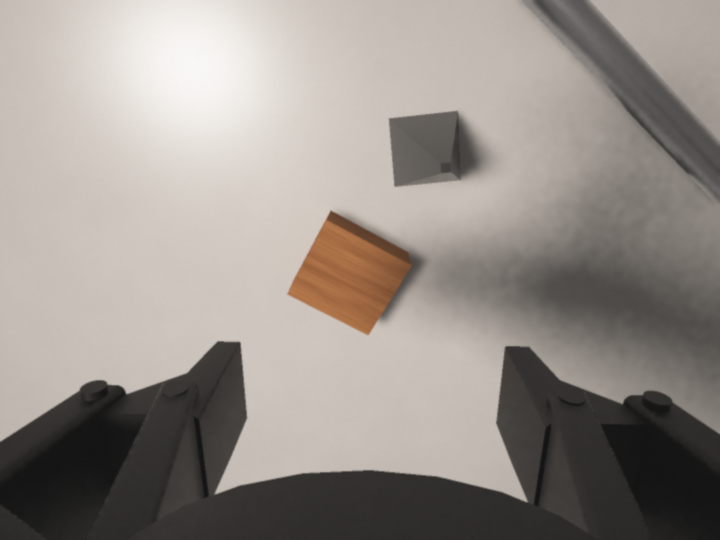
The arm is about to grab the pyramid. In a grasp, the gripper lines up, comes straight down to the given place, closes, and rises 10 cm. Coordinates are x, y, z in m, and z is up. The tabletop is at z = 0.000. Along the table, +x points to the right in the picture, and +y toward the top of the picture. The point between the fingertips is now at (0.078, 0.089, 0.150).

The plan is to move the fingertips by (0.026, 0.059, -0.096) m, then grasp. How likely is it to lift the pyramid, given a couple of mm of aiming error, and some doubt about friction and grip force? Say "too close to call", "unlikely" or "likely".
too close to call

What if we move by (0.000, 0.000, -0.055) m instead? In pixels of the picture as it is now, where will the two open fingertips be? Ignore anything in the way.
(285, 294) and (460, 297)

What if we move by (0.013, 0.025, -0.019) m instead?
(303, 256) and (540, 259)

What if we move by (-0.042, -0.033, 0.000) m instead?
(98, 487) and (328, 493)

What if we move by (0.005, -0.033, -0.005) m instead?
(278, 477) and (503, 483)

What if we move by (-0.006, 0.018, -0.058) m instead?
(266, 244) and (445, 246)

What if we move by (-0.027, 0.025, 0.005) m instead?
(104, 289) and (389, 293)

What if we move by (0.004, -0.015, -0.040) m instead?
(292, 354) and (478, 357)
